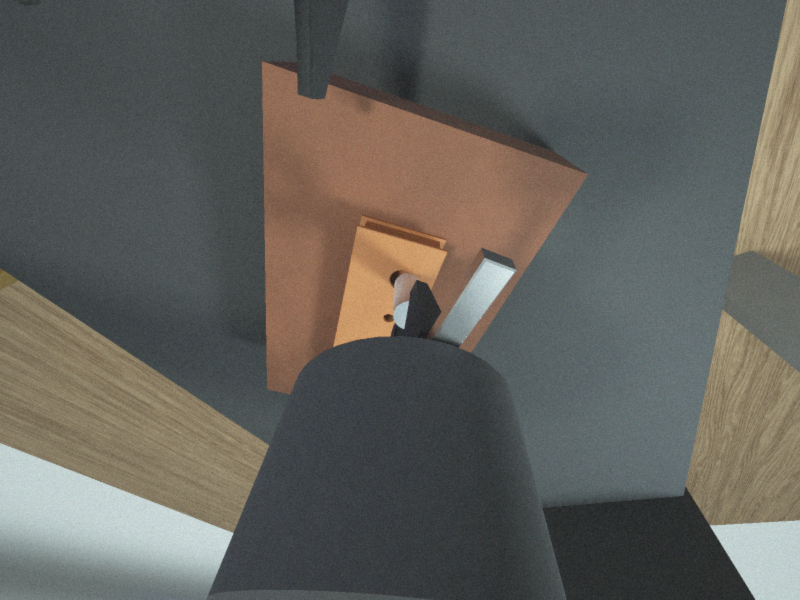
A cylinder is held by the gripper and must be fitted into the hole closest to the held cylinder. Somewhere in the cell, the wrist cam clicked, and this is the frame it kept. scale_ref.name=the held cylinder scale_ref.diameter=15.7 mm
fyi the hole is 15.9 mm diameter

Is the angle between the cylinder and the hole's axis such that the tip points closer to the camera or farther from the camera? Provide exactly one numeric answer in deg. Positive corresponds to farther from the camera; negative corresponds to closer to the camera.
15

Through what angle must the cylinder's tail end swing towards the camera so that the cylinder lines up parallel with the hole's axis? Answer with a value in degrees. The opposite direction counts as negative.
-15
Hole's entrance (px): [401, 280]
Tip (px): [407, 285]
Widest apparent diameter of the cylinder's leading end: 25 px
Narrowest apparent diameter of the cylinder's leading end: 23 px
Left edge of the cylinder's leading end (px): [394, 284]
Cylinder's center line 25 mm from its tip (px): [408, 301]
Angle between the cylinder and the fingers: 15°
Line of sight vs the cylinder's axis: 21°
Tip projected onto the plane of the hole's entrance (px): [407, 281]
